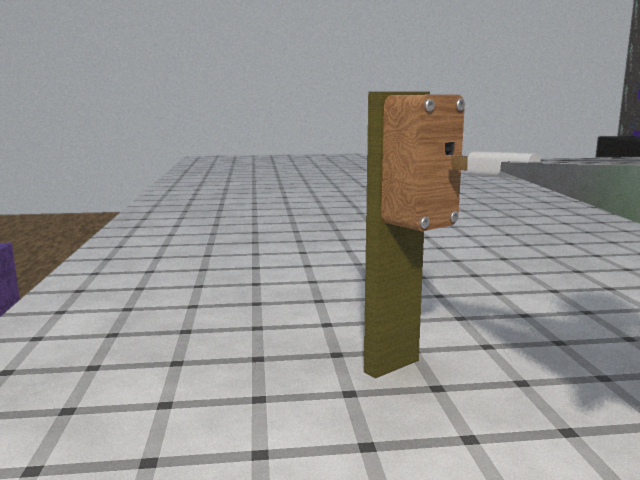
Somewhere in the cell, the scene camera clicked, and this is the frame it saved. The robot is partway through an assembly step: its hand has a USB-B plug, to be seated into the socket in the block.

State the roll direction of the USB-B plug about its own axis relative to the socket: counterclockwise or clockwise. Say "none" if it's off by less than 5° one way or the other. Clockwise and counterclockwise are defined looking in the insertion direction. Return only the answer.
none
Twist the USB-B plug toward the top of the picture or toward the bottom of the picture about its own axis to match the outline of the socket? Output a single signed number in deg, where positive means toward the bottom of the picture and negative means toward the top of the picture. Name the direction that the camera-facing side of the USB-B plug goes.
0
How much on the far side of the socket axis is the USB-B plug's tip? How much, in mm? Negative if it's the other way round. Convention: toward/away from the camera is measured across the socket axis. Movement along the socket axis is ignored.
-2.7
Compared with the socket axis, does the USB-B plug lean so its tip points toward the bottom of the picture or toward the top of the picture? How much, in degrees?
2° down
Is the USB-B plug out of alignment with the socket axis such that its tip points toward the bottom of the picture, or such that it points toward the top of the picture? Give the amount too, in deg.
2° down
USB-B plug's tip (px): (455, 162)
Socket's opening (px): (449, 148)
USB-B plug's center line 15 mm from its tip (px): (477, 163)
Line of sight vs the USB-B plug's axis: 52°
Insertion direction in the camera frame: [-0.62, -0.19, 0.76]
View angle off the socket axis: 51°
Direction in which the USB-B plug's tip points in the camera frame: [-0.62, -0.15, 0.77]
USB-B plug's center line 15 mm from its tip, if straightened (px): (477, 164)
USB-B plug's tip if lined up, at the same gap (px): (460, 149)
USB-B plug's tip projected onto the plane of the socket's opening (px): (445, 161)
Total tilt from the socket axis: 2°
